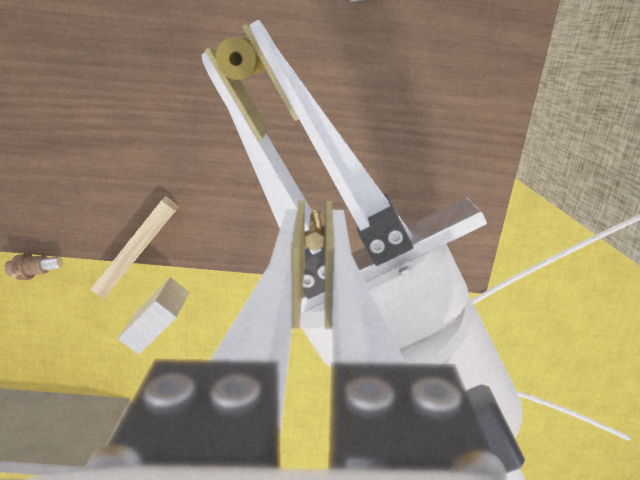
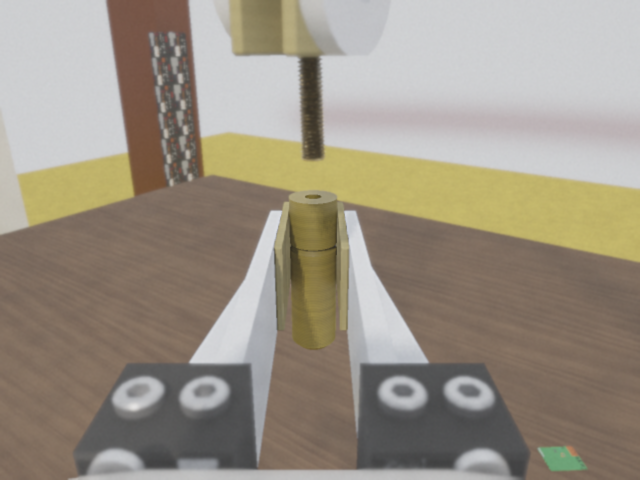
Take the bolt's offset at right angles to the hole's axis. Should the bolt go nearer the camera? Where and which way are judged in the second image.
No
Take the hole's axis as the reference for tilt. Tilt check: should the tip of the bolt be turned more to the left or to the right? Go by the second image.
left
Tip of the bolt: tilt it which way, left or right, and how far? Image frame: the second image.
2° to the left
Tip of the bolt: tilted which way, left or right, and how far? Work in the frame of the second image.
2° to the right
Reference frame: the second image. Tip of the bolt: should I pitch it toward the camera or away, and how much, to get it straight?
Toward, 3°
